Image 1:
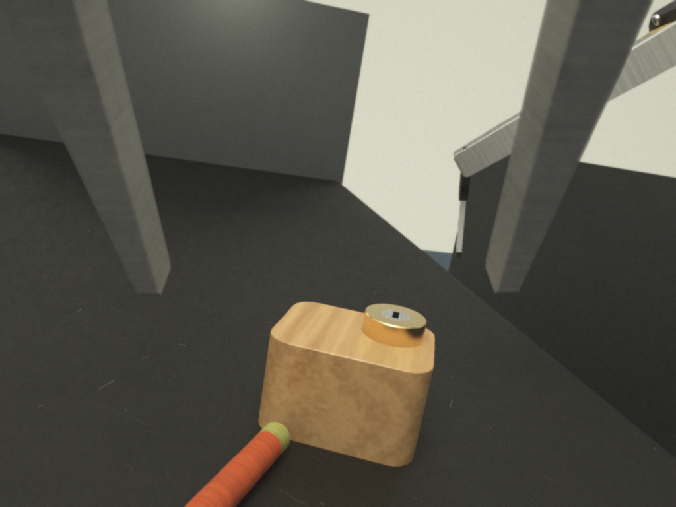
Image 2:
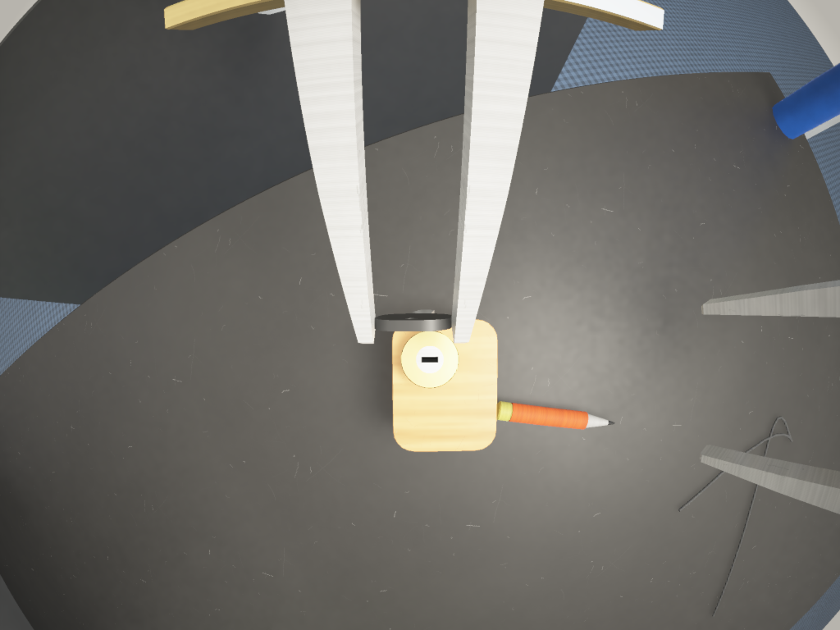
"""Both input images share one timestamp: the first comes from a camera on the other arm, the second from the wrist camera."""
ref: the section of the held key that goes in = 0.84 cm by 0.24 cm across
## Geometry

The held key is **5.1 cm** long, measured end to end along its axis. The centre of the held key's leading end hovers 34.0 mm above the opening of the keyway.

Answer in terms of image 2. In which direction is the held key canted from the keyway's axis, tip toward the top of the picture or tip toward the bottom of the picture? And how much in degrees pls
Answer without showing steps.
7 degrees up
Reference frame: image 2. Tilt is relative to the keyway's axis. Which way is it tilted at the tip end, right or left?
right
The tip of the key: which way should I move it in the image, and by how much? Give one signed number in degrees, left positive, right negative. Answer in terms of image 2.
5°
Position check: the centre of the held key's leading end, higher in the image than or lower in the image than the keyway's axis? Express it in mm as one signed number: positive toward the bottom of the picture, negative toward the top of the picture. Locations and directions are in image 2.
-23.2
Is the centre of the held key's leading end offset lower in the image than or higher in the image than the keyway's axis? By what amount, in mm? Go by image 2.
23.2 mm higher
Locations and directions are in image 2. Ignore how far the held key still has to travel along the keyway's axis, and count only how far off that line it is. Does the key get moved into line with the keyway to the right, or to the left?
right
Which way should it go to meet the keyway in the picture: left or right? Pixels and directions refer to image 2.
Right
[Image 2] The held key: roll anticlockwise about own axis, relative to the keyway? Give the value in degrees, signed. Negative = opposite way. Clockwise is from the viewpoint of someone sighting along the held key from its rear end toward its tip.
0
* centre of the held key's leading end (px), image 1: (458, 257)
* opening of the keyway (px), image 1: (395, 315)
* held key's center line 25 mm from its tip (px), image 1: (462, 204)
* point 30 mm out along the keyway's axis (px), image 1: (407, 256)
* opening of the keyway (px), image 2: (429, 359)
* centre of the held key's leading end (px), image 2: (425, 312)
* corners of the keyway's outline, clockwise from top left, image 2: (421, 356), (438, 356), (438, 362), (421, 362)
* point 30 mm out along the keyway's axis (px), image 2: (430, 365)
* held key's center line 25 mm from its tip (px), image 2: (418, 317)
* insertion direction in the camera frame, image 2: [0.02, 0.04, 1.00]
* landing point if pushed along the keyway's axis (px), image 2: (425, 315)
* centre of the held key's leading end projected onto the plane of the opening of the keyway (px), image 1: (443, 323)
